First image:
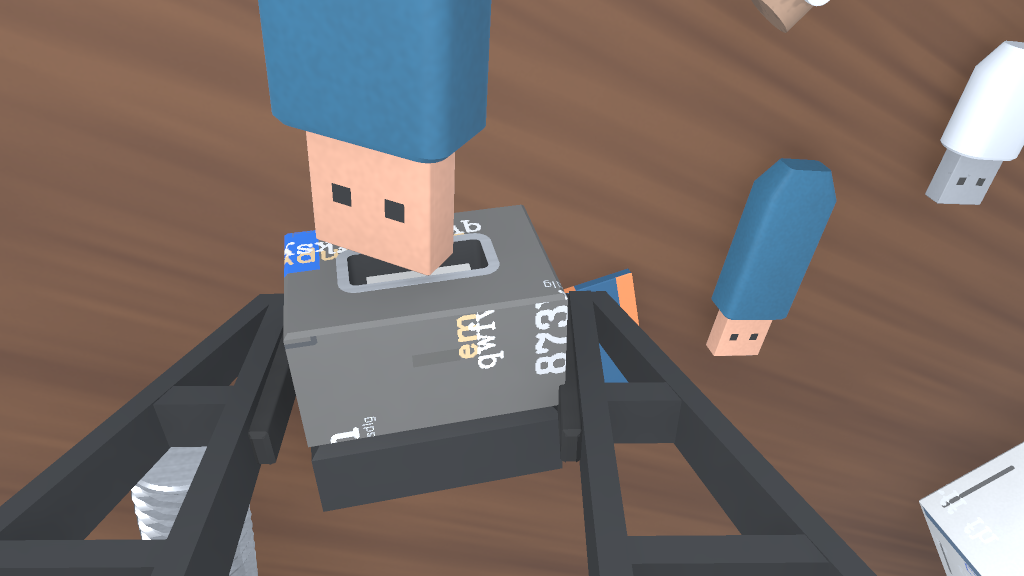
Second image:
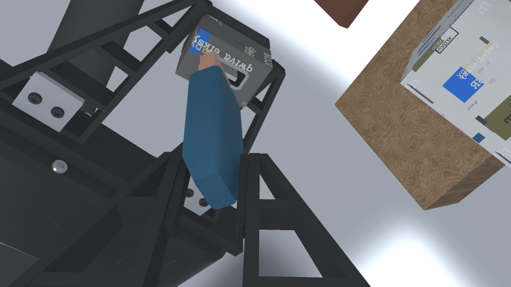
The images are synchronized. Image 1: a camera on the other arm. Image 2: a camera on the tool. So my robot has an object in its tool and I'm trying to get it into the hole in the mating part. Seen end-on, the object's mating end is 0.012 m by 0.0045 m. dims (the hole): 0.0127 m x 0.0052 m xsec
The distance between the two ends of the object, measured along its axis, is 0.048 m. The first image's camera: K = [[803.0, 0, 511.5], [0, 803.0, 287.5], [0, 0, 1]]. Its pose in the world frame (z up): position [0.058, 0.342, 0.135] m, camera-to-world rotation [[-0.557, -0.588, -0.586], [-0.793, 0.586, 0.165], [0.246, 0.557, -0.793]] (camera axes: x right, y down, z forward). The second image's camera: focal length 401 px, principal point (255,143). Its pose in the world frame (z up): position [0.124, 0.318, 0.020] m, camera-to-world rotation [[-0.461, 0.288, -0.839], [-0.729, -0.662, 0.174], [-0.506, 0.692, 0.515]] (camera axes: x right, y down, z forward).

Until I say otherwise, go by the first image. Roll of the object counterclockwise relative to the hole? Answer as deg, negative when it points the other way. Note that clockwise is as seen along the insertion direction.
-38
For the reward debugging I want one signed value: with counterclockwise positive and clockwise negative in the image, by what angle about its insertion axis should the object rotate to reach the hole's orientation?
38°
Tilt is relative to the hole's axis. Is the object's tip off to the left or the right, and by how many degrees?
The left, 4°
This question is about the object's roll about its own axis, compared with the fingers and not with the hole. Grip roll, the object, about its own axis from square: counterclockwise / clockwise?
counterclockwise
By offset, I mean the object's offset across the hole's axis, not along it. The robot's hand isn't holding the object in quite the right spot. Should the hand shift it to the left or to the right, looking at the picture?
It should shift it to the right.
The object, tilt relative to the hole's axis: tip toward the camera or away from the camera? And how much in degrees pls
away, 1°
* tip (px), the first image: (384,246)
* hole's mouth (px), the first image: (417,261)
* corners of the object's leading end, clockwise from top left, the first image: (314,240), (343,218), (454,253), (429,278)
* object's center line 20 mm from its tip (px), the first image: (375,27)
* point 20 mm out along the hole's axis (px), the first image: (395,49)
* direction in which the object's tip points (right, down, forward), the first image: [-0.06, 0.81, 0.58]
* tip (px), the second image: (215,69)
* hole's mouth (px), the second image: (223,71)
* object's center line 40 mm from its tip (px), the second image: (215,164)
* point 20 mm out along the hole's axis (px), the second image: (220,108)
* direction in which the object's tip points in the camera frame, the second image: [-0.08, -0.65, 0.75]
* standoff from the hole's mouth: 1.9 mm
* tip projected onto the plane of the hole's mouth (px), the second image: (215,66)
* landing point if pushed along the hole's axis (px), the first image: (386,264)
